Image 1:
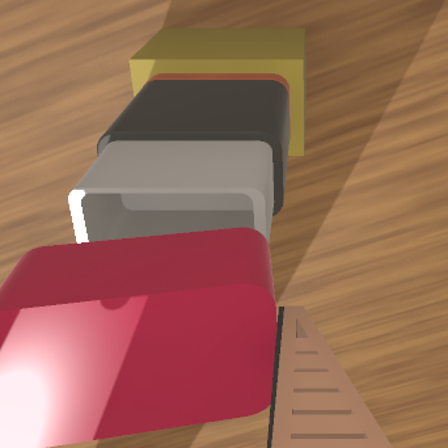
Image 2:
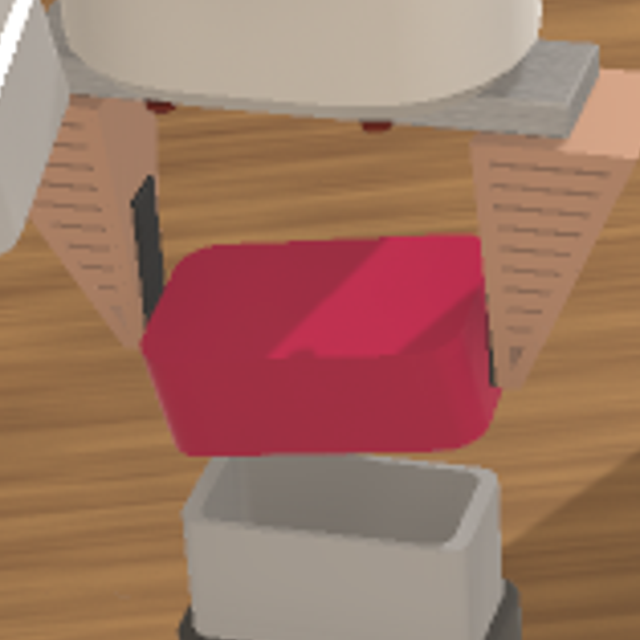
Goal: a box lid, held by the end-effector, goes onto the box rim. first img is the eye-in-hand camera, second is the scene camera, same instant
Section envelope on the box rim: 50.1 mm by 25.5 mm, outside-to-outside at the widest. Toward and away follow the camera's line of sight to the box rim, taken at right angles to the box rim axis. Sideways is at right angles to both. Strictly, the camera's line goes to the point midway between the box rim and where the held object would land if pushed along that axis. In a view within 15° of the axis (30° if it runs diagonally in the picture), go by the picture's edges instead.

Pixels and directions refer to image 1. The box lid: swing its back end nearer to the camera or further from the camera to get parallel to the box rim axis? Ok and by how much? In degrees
11° further
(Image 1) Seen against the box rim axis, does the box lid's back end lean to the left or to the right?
right
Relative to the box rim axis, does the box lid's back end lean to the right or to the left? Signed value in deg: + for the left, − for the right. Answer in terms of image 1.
-5
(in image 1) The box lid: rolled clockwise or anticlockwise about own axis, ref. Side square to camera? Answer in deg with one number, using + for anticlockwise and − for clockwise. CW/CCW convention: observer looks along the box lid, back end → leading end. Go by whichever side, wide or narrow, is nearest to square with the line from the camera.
16
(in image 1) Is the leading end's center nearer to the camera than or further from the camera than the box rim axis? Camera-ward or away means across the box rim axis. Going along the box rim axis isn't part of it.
further
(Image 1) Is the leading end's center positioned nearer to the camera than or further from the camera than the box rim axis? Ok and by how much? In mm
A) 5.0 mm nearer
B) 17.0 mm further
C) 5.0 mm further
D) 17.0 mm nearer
C
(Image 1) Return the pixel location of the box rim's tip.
[170, 229]
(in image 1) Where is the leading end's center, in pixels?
[150, 295]
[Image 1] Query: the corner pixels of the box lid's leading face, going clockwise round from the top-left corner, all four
[11, 248], [268, 223], [272, 337], [30, 369]
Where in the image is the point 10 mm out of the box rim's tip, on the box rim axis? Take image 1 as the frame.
[158, 257]
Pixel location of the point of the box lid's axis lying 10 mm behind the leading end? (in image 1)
[142, 328]
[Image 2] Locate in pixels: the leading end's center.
[344, 394]
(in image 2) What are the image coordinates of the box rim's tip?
[340, 495]
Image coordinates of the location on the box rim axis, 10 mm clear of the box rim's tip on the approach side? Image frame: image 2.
[336, 444]
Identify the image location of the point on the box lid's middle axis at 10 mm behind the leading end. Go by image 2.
[329, 346]
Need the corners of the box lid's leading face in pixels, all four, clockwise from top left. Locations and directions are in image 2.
[216, 341], [525, 330], [481, 451], [164, 459]
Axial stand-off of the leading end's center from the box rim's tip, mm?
16.5 mm
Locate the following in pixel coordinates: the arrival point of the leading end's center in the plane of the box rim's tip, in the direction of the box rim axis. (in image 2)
[351, 478]
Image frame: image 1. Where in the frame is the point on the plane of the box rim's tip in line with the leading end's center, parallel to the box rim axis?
[170, 245]
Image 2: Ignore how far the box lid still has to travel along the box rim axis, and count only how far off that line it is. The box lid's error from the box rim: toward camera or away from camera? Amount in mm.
Away from camera, 4.8 mm.
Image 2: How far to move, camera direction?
4.8 mm toward the camera.
